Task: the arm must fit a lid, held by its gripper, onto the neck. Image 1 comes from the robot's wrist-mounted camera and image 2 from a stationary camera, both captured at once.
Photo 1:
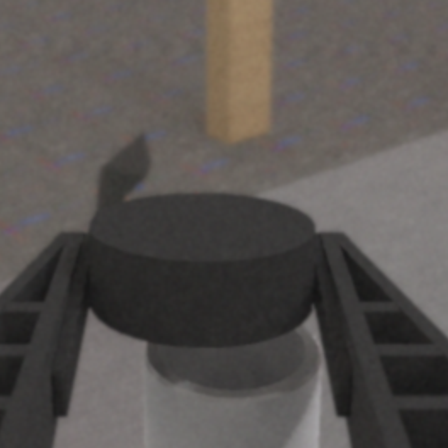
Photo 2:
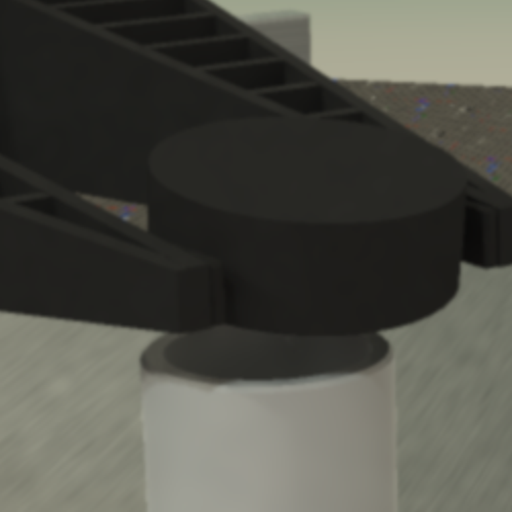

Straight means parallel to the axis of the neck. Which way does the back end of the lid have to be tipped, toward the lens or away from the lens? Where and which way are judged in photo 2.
Away from the lens

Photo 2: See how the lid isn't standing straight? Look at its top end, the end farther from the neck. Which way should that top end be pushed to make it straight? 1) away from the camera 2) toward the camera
1

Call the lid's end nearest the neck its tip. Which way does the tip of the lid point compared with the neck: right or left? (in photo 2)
Left

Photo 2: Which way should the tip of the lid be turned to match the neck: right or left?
Right

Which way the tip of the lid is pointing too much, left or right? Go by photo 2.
It points too much to the left.

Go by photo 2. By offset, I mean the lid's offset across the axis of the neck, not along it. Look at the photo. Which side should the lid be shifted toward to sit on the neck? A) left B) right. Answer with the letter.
A

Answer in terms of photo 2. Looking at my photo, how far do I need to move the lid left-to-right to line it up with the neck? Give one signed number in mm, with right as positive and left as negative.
-3.8 mm

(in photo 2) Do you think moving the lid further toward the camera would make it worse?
No
